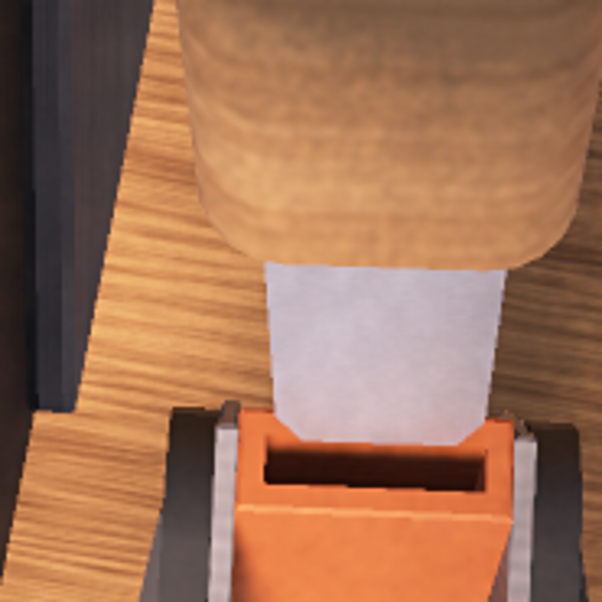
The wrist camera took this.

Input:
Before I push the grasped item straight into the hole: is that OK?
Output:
Yes. It's lined up and straight, so guide it straight in.
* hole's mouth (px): (375, 463)
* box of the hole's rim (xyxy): [263, 433, 487, 493]
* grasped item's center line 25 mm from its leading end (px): (383, 333)
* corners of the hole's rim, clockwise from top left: (265, 433), (487, 443), (486, 493), (263, 483)
